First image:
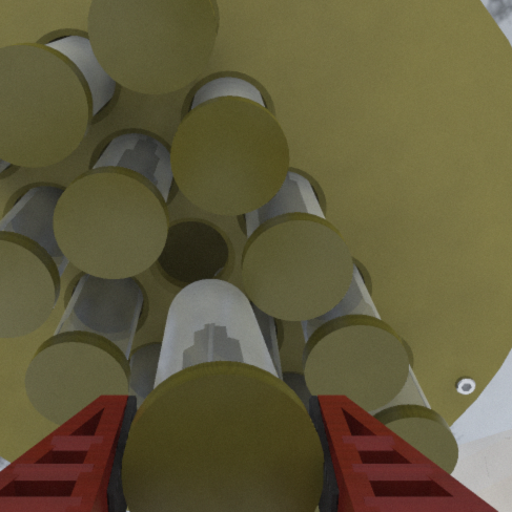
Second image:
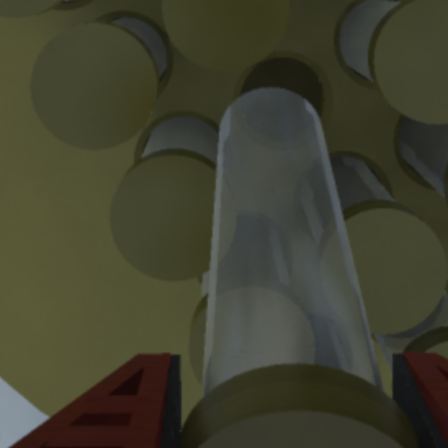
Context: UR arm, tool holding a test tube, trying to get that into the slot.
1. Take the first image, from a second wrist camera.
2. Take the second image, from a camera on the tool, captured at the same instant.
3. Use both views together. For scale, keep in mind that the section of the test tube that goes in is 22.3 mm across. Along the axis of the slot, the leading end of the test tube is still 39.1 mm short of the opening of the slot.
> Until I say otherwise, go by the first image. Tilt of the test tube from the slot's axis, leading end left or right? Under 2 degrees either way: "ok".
ok

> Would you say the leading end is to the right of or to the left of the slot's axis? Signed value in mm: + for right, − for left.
+6.8

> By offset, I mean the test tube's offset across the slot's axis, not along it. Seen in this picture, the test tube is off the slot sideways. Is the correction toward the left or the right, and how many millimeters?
Toward the left, 6.8 mm

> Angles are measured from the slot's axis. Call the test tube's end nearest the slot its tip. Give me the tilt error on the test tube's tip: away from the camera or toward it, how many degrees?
Away from the camera, 15.4°

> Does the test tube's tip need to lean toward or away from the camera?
It needs to lean toward the camera.
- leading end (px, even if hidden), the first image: [210, 320]
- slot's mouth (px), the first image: [191, 258]
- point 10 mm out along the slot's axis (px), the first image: [189, 272]
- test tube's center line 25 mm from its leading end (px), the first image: [213, 348]
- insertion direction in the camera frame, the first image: [0.00, -0.36, 0.93]
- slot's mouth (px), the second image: [283, 100]
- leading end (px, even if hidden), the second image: [270, 132]
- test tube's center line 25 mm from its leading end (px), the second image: [275, 198]
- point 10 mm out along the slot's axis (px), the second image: [287, 107]
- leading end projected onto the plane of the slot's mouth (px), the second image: [258, 100]
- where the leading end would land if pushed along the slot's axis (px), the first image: [212, 259]
